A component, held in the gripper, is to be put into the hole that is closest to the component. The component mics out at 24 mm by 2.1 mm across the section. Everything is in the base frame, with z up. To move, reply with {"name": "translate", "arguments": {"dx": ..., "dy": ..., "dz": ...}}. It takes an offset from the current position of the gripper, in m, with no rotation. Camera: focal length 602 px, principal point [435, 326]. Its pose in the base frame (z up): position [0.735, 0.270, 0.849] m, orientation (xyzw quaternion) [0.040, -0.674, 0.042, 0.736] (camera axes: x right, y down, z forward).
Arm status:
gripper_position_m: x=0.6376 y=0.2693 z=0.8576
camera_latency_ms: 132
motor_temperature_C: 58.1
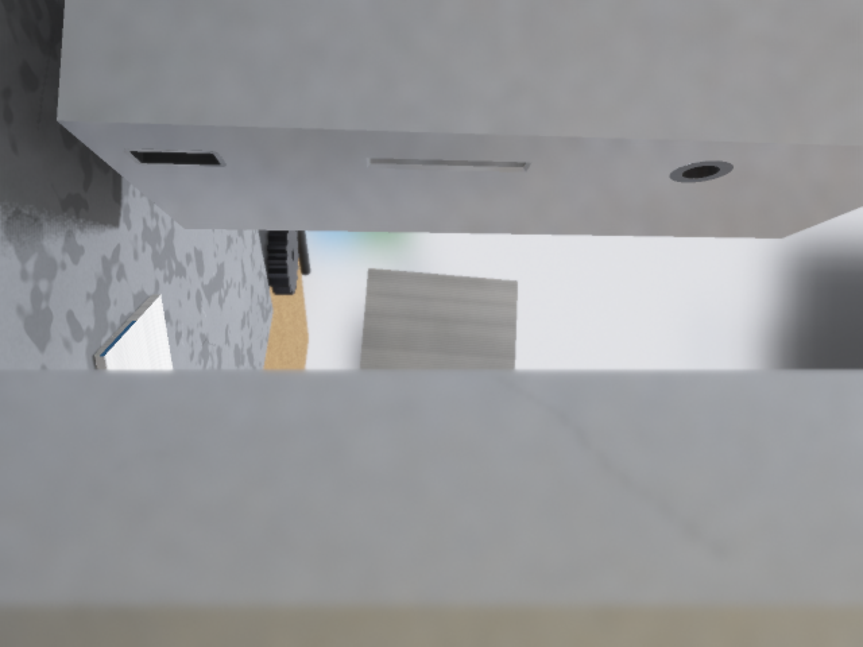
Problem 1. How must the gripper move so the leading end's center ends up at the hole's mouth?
{"name": "translate", "arguments": {"dx": 0.0025, "dy": -0.0174, "dz": 0.0008}}
